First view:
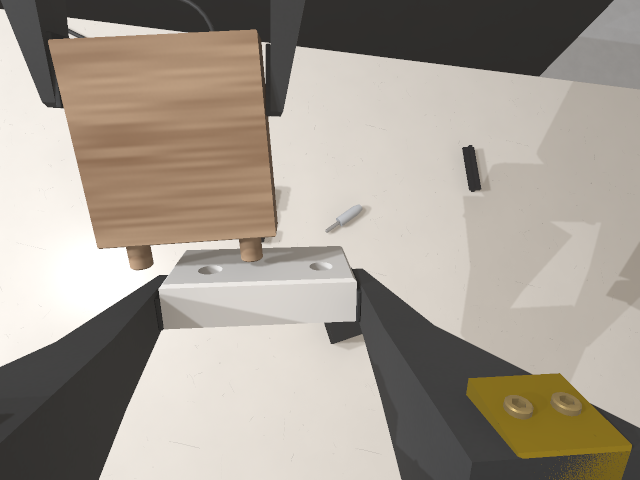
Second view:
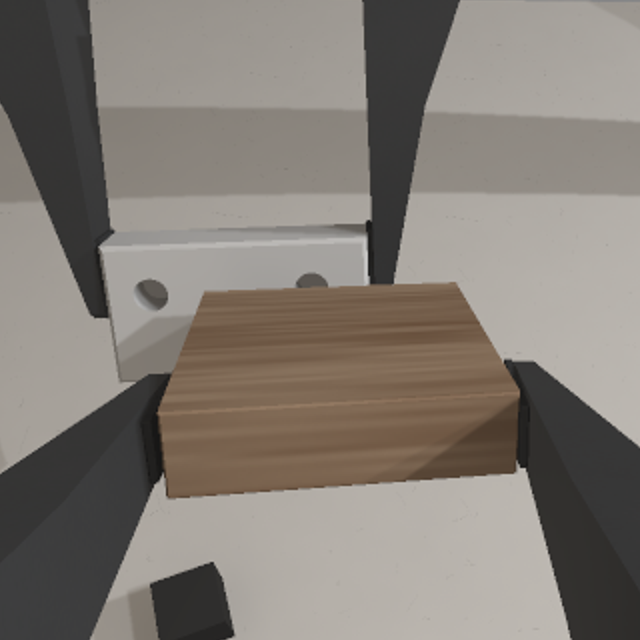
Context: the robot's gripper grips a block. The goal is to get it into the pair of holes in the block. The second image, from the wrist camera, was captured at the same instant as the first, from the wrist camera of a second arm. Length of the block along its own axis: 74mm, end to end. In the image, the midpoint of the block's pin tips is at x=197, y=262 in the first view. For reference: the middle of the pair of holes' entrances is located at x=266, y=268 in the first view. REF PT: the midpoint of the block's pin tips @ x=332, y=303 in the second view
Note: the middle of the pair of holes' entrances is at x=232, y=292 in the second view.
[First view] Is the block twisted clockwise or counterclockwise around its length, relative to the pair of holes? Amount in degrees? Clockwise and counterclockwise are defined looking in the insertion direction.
1° clockwise

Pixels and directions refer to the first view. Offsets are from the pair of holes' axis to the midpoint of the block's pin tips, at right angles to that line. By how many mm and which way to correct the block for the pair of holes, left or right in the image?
24 mm right

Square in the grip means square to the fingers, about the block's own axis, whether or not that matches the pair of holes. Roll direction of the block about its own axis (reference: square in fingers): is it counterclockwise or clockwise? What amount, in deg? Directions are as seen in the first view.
1° clockwise

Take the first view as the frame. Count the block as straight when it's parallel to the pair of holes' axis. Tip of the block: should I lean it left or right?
Left.

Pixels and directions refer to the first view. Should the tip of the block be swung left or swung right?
It should be swung left.

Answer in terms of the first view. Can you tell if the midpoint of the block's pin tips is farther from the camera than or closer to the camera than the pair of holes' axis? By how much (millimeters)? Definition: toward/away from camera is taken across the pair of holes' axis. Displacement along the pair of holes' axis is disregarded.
8 mm farther

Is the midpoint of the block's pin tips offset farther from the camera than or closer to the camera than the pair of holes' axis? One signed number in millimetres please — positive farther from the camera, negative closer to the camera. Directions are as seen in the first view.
8
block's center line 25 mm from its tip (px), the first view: x=186, y=195
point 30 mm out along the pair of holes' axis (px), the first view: x=262, y=185
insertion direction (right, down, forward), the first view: [0.00, 0.95, 0.31]
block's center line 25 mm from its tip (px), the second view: x=336, y=339
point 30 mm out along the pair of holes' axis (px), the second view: x=212, y=335
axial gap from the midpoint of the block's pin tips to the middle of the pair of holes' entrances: 1 mm
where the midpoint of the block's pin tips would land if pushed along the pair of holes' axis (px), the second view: x=332, y=302
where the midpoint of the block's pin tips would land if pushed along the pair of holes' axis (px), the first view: x=198, y=266
